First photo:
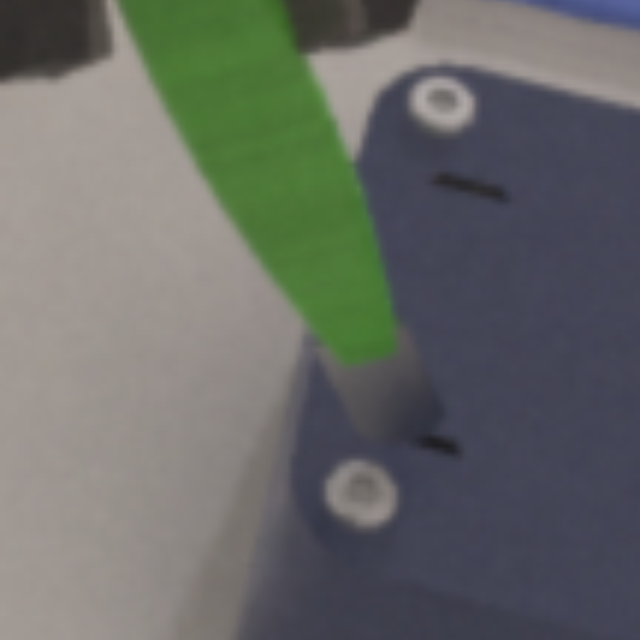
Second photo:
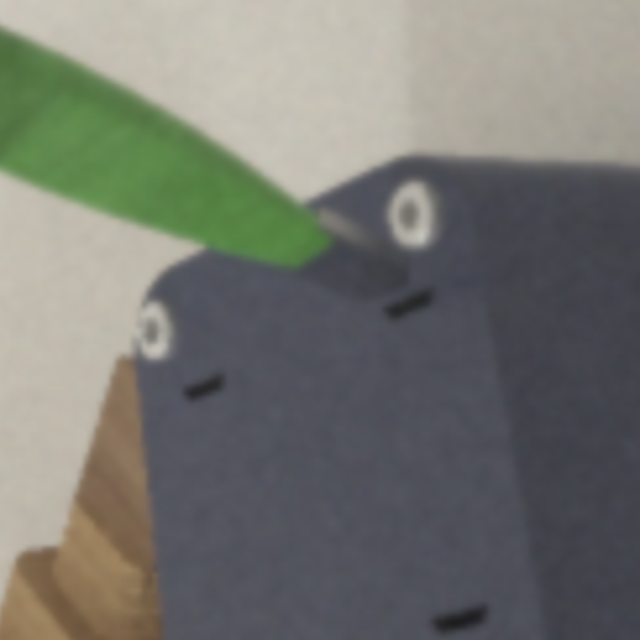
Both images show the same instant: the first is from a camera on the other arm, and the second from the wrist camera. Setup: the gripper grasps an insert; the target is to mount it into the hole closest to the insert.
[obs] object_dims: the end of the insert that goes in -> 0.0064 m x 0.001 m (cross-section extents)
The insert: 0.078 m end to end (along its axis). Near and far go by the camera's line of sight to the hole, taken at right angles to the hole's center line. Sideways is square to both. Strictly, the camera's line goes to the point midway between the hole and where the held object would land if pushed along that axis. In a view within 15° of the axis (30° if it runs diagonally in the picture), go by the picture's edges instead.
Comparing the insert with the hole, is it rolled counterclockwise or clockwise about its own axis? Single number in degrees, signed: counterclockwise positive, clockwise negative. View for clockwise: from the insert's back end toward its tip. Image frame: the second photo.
20
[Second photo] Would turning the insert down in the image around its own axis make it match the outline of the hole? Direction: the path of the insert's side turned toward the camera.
Yes
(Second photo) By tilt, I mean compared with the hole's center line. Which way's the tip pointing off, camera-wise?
Away from the camera.
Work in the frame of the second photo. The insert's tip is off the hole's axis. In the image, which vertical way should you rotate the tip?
Up
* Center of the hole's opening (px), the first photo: [420, 439]
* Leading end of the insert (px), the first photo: [411, 438]
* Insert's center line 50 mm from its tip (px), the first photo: [224, 58]
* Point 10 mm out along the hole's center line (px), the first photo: [447, 367]
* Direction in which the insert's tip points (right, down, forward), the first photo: [0.34, 0.54, 0.76]
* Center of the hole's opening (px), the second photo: [409, 305]
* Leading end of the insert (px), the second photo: [397, 287]
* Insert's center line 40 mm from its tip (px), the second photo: [106, 149]
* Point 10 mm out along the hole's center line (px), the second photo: [311, 305]
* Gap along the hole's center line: 1.7 mm
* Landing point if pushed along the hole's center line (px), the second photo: [412, 287]
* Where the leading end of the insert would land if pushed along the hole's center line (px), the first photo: [407, 450]
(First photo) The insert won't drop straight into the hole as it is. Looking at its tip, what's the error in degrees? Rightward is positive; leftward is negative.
+21°
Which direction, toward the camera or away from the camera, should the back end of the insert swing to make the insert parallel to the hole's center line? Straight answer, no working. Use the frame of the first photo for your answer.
Away
